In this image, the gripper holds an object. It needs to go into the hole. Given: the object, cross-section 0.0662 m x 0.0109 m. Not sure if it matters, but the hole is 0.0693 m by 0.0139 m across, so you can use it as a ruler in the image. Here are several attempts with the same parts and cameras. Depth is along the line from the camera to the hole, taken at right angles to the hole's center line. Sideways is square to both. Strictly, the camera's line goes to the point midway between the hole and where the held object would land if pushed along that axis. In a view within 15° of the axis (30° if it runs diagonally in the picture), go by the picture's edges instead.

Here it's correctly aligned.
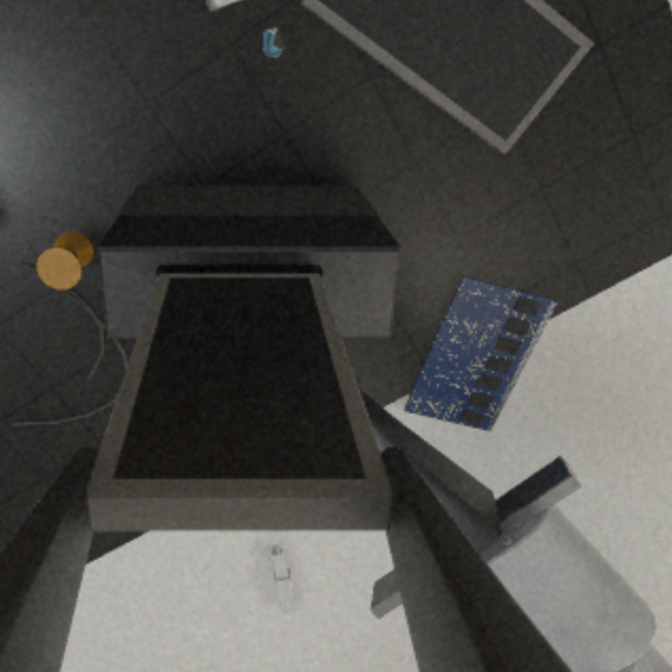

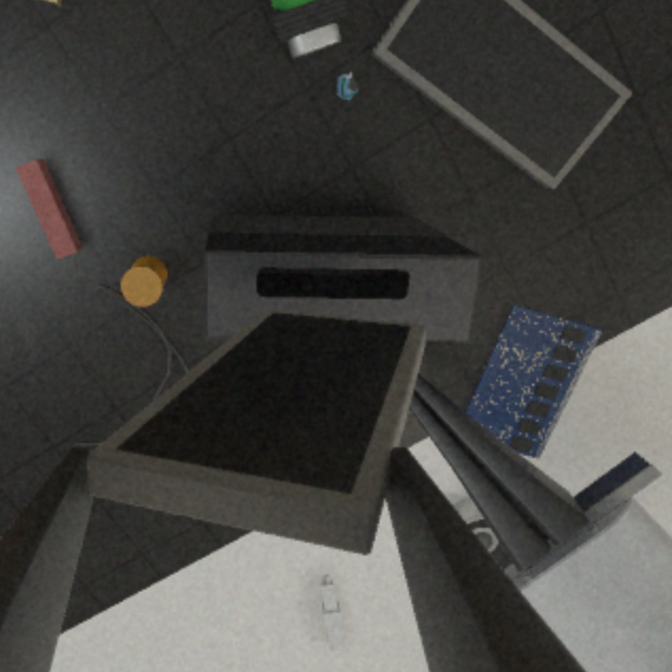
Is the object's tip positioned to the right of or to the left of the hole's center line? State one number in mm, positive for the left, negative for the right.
+5.7
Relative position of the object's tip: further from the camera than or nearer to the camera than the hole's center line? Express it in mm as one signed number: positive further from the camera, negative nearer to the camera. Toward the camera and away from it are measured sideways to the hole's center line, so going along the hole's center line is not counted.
+8.2
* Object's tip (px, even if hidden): [341, 328]
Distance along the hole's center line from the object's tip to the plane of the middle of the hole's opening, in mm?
Unclear at this size: probably 13 to 43 mm. A closer look would settle it.

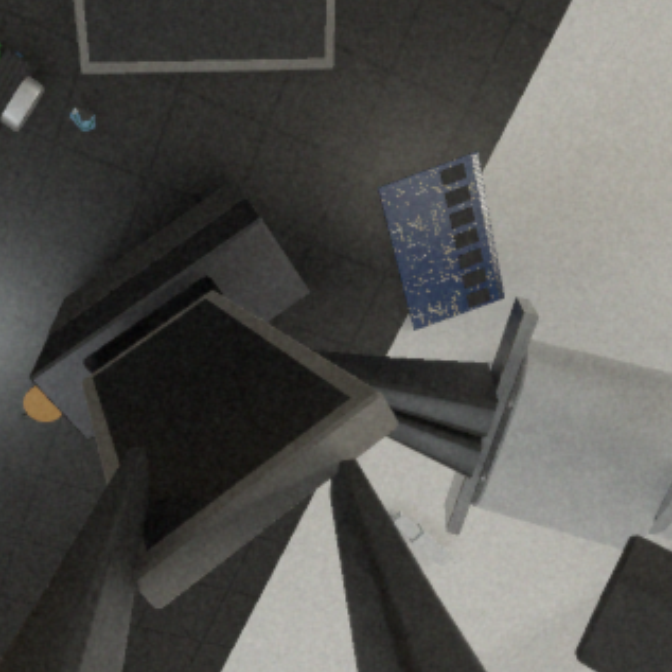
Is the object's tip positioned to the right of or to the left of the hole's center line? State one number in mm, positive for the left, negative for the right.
-1.2
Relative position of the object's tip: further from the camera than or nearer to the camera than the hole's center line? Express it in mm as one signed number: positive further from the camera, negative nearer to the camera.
-0.9
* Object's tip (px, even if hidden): [154, 344]
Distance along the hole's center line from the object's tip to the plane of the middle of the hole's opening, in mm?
Unclear at this size: probably 0 to 27 mm. A closer look would settle it.

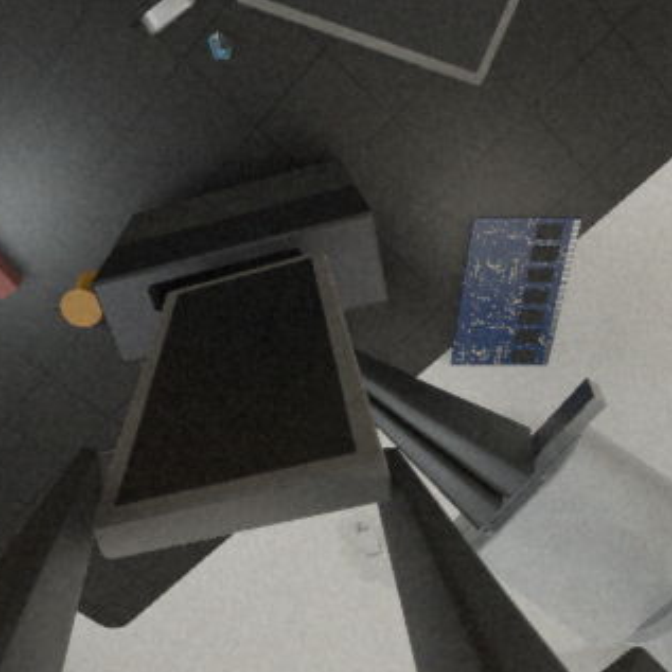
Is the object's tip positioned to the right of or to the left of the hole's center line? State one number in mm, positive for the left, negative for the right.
-9.2
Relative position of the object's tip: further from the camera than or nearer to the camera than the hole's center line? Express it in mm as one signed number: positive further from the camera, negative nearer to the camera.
-6.1
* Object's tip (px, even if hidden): [247, 283]
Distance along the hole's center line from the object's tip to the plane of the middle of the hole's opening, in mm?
Unclear at this size: probably 0 to 23 mm. A closer look would settle it.

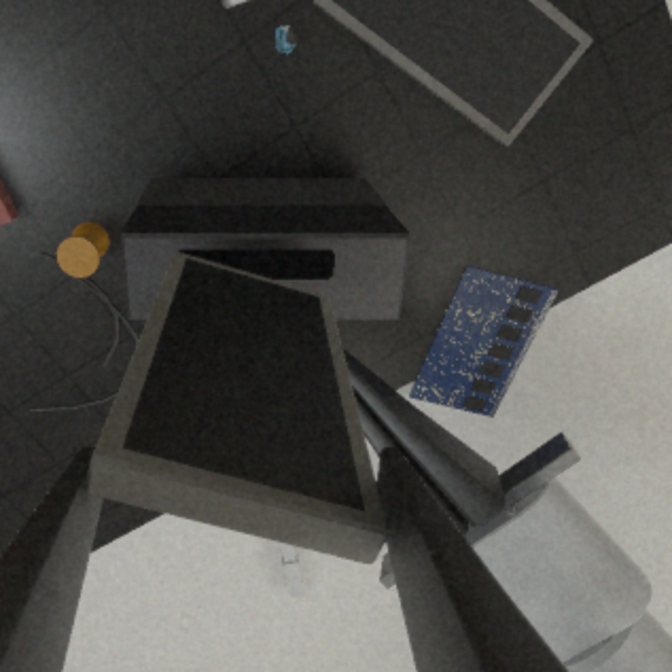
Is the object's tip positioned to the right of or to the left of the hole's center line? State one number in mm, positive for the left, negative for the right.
+3.0
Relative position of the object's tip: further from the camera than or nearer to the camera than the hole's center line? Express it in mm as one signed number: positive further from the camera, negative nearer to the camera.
+1.1
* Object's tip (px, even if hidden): [249, 285]
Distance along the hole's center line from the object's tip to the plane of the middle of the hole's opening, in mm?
Unclear at this size: probably 0 to 29 mm. A closer look would settle it.

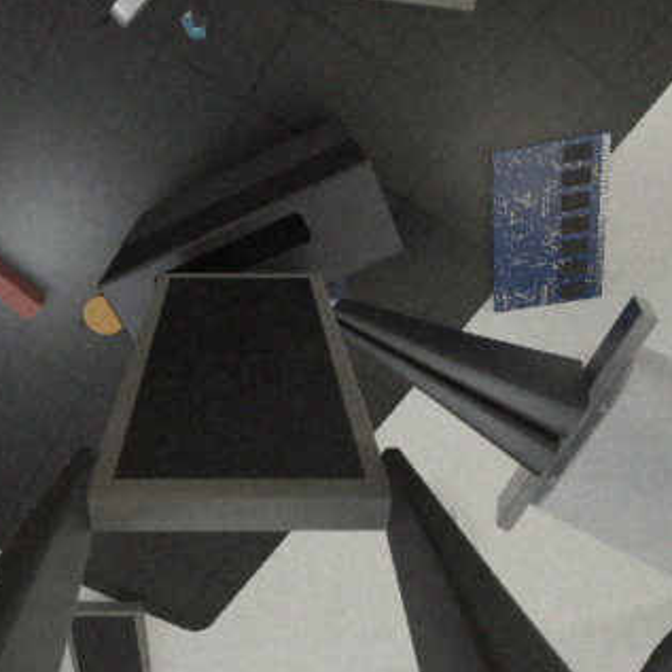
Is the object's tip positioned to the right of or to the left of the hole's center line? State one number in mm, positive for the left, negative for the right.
-4.8
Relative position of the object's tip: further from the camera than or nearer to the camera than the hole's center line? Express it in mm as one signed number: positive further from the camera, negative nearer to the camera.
+6.9
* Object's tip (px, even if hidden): [239, 285]
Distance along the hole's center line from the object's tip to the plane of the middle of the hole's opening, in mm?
Unclear at this size: probably 0 to 18 mm. A closer look would settle it.

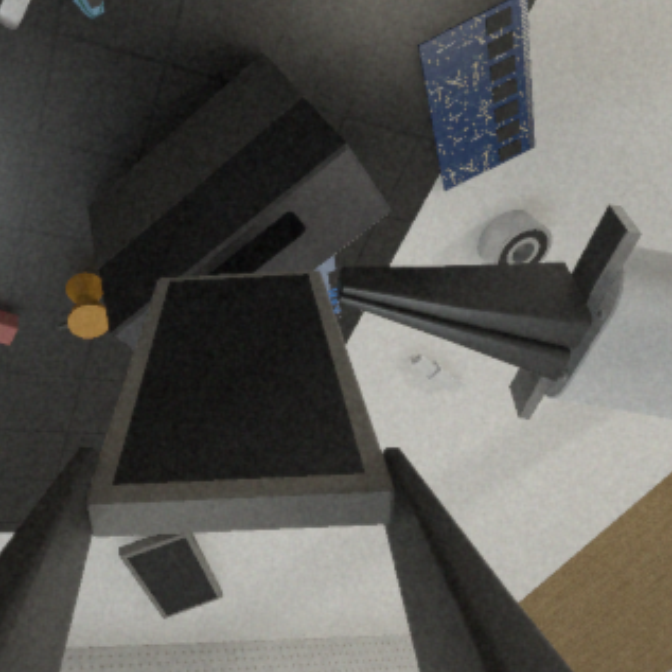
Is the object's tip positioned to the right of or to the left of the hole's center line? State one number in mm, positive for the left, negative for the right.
+0.4
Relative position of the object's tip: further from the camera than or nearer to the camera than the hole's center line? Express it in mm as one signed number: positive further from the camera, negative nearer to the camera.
+0.3
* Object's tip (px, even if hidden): [239, 285]
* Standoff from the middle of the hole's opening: 10.0 mm

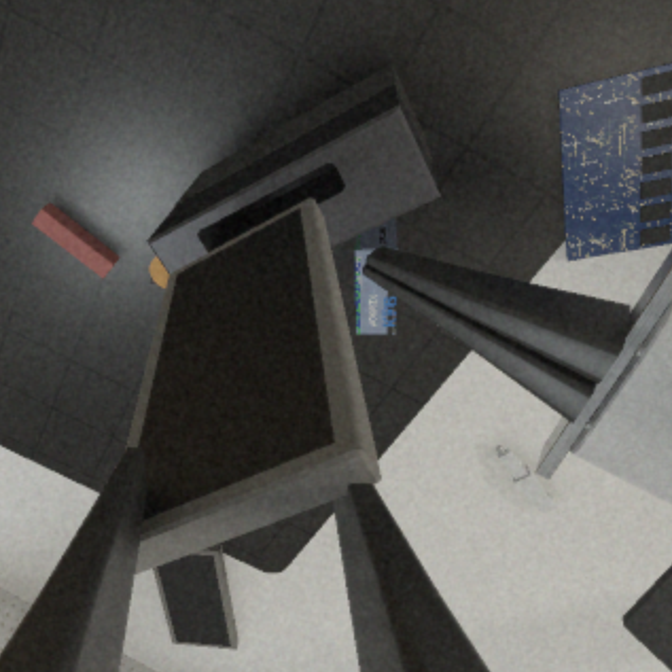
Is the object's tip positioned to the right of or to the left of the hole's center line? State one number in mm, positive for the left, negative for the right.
+3.3
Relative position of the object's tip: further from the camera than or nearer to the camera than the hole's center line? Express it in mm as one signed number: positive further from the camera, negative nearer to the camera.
+5.0
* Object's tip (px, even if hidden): [244, 247]
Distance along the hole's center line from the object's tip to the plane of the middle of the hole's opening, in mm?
Unclear at this size: probably 11 to 40 mm. A closer look would settle it.
